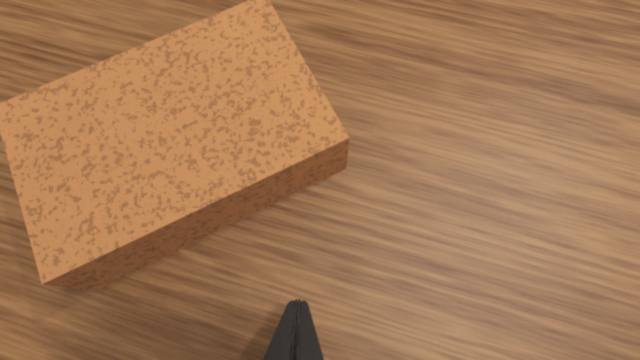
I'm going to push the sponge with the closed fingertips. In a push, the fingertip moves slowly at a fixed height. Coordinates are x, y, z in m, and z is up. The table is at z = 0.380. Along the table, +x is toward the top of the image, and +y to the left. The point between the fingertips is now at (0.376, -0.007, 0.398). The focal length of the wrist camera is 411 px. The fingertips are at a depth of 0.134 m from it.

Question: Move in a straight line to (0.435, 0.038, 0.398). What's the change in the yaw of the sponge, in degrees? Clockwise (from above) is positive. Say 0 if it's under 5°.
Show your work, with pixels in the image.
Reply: The push goes from (298, 307) to (180, 144).
In the image, it goes mostly up.
The center of mass is at (181, 139). Projected to the push's height, it's at (178, 135).
The push's line passes through the center of mass.
Pushing up, through the center of mass, slides it with almost no turn.
Answer: 0
